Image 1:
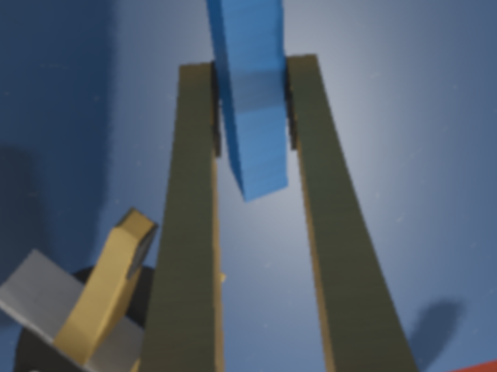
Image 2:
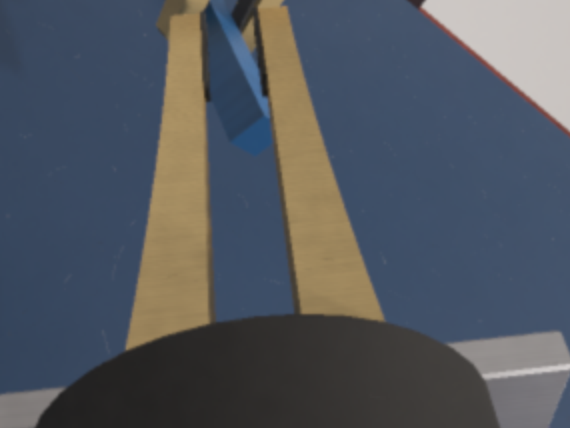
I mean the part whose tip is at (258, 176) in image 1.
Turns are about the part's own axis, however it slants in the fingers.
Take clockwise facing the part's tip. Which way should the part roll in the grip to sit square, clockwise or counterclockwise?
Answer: Counterclockwise
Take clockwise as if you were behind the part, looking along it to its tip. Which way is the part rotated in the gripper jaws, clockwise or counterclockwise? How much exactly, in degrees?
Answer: Counterclockwise, 17°
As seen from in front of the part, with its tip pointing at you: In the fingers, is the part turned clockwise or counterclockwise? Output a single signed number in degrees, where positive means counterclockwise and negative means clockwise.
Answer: -17
